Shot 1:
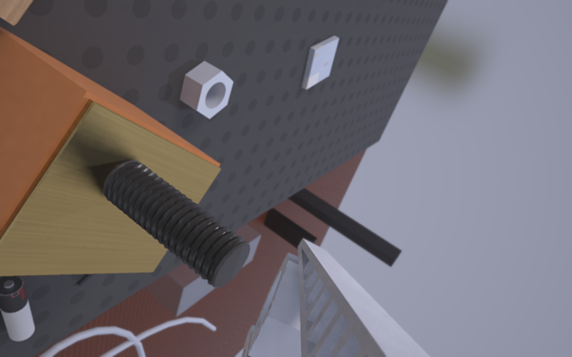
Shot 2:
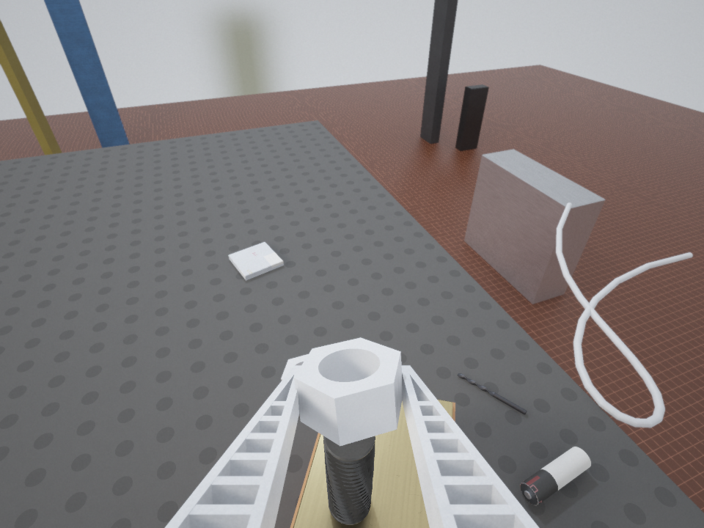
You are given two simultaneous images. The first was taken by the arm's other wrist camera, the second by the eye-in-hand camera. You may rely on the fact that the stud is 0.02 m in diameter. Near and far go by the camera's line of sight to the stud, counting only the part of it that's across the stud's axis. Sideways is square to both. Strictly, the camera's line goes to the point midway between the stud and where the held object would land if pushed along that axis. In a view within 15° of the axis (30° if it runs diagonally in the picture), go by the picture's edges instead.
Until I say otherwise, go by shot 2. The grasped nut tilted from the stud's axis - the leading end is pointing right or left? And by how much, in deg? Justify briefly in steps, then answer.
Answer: Leading end at [353, 407]
10 mm back along its center line: [351, 382]
If it were straight, that would be at [353, 390]
The difference has a component of 2.7 px left
At about 3.01 px/mm, that's 2.7 / 3.01 = 0.9 mm
Its back end leans asin(0.9 / 10) = 5° that way, so its leading end points right
Answer: right, 5°

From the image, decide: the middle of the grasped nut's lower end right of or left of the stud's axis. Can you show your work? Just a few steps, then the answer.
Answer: Leading end at [353, 407], stud at [349, 434]
Gap along the axis ≈ 17.2 mm
Pushed straight on, it lands at [353, 434]
Its miss has a component of 4.3 px right
Scale that way ≈ 2.71 px/mm
Offset = 4.3 / 2.71 = 1.6 mm
Answer: right

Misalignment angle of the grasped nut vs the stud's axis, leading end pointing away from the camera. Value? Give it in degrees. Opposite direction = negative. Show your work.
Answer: If it were straight, the grasped nut would be seen about 32° from end-on
It's seen about 53° from end-on
Its back end leans 53 - 32 = 21° away from the camera, so its leading end points toward the camera
Answer: -21

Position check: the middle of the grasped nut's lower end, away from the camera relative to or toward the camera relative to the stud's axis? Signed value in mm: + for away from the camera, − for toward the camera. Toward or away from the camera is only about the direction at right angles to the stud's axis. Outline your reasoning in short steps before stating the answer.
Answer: Shot 2: leading end at [353, 407], stud at [349, 434]
Shot 1: leading end at [269, 299], stud at [233, 266]
Let g be the gap along the axis, d the offset away from shot 2's camera, and s the offset to the right in shot 2
s ≈ 1.6 mm
In shot 2 it looks 8.3 mm out along the axis: 0.49 g + 0.87 d - 0.01 s = 8.3
In shot 1 it looks 16.5 mm out along the axis: 0.95 g + 0.29 d + 0.14 s = 16.5
Solving: g = 17.2 mm, d = -0.1 mm
Answer: -0.1

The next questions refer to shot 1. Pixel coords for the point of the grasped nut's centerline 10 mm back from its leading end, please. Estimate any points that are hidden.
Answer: [296, 311]

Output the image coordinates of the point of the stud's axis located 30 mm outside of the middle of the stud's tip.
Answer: [301, 319]

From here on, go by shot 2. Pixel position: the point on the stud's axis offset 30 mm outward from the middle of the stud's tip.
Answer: [348, 385]

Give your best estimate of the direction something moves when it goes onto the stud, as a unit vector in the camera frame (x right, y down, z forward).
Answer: [0.00, 0.79, 0.61]

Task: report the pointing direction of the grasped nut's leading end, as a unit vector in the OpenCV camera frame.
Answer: [0.09, 0.95, 0.29]

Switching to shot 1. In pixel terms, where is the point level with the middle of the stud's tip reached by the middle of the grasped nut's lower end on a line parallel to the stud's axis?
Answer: [231, 269]

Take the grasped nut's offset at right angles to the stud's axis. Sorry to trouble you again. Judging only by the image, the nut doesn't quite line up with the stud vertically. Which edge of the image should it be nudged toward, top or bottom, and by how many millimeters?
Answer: Top, 1.4 mm

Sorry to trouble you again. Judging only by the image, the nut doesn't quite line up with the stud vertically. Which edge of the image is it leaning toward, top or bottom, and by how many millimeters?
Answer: Bottom, 1.4 mm

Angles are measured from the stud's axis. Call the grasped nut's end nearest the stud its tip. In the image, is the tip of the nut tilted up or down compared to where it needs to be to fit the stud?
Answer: down
